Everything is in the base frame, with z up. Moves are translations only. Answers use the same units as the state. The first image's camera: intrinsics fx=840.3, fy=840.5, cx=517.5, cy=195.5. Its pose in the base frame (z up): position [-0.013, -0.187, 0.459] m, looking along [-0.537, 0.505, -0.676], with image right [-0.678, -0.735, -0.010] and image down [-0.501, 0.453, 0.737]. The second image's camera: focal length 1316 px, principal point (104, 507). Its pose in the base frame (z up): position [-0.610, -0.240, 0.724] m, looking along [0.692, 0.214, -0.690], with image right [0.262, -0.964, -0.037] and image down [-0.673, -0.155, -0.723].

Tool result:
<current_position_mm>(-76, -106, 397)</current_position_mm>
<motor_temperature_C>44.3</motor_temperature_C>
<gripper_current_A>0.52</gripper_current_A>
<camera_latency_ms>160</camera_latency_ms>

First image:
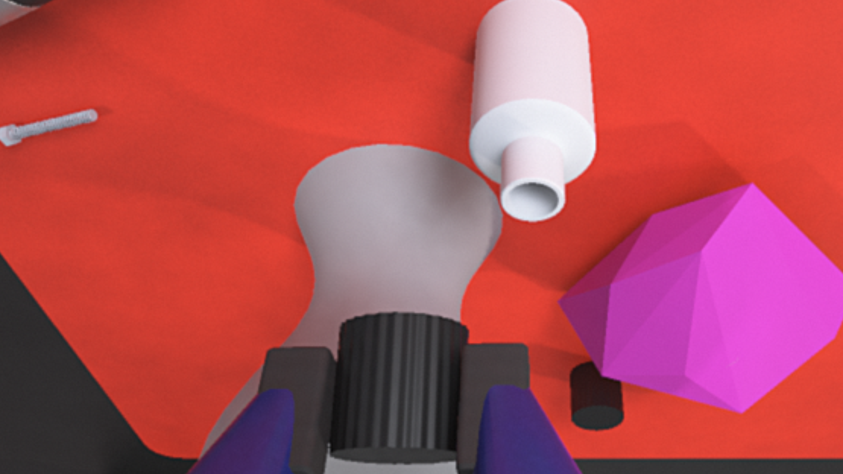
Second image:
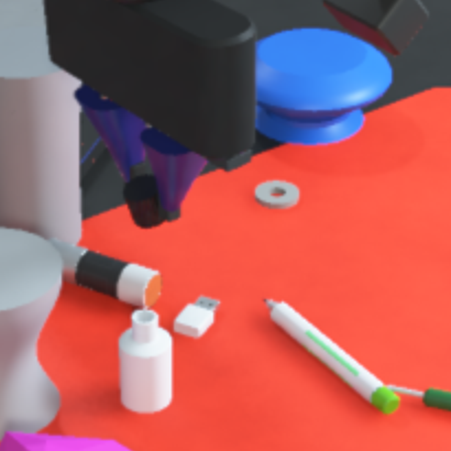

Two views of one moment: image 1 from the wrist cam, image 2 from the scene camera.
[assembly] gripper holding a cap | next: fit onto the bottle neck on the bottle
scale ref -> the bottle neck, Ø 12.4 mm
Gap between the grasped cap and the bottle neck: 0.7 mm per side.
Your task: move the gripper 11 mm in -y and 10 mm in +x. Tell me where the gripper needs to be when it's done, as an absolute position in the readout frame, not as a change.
(-66, -117, 397)
